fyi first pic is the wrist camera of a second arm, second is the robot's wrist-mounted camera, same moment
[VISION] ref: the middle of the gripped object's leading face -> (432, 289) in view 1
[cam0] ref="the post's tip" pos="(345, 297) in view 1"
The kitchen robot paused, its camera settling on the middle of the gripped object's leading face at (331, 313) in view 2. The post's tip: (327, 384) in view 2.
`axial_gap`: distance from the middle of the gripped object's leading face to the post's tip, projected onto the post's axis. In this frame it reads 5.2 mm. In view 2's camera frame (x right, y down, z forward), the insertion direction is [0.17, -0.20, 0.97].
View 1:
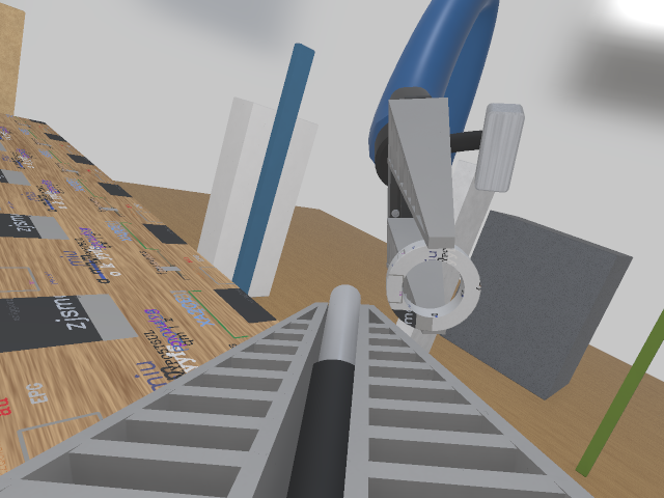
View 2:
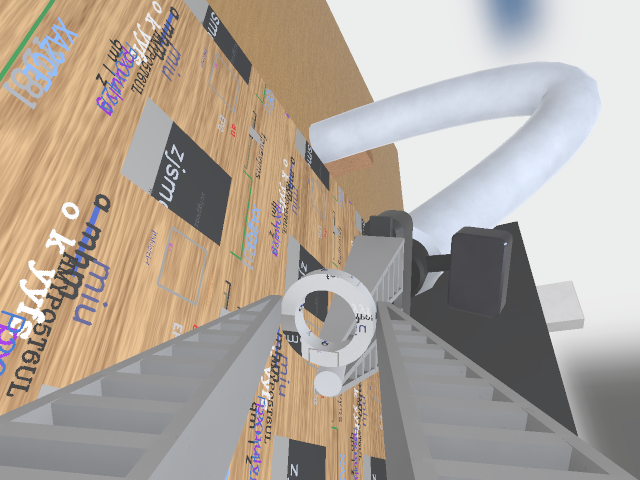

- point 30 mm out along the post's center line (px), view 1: (349, 263)
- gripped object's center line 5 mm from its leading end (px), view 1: (431, 284)
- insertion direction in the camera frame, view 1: [-0.09, 0.41, -0.91]
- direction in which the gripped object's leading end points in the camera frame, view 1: [-0.11, 0.28, -0.95]
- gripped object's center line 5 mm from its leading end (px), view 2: (327, 318)
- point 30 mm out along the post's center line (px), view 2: (314, 431)
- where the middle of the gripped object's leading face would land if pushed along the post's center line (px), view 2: (333, 308)
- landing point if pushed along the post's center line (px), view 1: (434, 296)
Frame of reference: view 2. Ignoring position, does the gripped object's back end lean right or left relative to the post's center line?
left
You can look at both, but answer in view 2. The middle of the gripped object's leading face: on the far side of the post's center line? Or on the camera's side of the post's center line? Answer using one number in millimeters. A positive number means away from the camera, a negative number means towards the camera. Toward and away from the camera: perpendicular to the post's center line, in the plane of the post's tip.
-32.2
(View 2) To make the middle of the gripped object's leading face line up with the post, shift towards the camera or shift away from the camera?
away
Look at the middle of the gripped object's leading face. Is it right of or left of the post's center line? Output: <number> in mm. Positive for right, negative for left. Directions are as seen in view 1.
33.0
